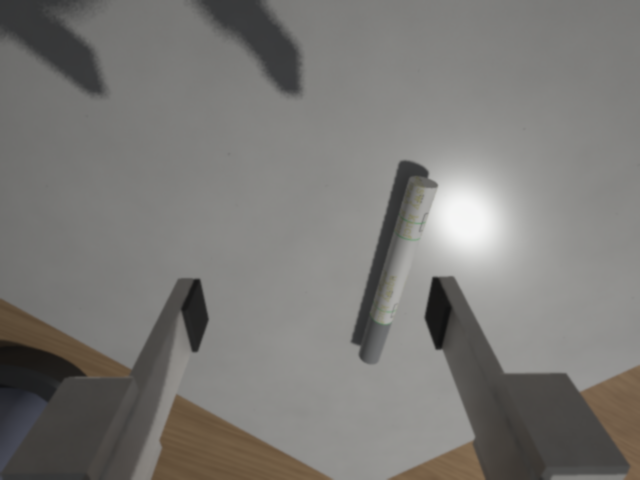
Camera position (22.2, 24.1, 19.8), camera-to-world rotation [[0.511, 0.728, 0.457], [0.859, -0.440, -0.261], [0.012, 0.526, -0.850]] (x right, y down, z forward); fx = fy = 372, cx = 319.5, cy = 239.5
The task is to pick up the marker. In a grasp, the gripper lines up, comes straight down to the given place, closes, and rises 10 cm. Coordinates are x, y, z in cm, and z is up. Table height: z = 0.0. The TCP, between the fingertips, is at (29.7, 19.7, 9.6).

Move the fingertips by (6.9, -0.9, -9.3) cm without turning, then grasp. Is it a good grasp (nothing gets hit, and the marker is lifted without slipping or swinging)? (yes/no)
yes

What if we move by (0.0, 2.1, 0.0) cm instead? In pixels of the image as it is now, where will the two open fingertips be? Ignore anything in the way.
(254, 274) and (486, 272)

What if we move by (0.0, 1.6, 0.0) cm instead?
(240, 281) and (469, 279)
